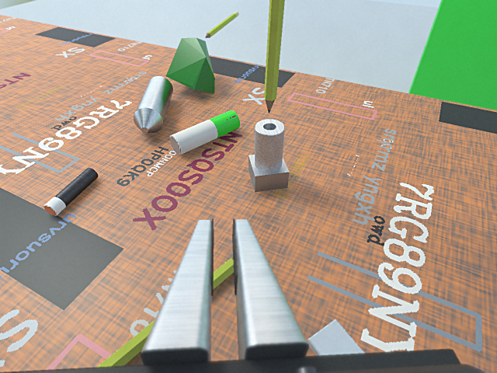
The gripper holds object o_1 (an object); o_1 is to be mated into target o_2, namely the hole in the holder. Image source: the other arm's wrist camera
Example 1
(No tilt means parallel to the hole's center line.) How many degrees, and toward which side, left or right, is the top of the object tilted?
2 degrees, right
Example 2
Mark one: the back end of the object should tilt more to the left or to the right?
left
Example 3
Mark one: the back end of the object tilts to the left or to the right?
right
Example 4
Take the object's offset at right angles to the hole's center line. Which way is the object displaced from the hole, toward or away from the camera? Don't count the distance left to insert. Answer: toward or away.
away
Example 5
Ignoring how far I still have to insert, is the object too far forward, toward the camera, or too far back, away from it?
It's too far back.
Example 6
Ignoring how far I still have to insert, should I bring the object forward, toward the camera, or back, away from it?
I should bring it forward.
